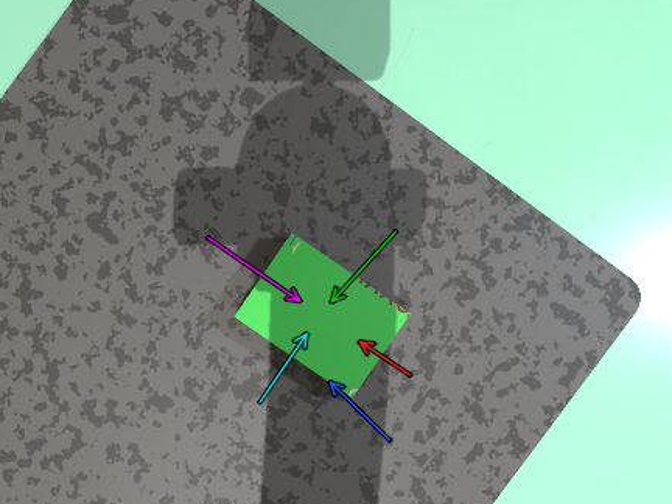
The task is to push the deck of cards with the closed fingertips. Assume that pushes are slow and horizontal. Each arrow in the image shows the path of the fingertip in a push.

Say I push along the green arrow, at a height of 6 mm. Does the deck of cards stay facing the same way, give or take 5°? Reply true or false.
true
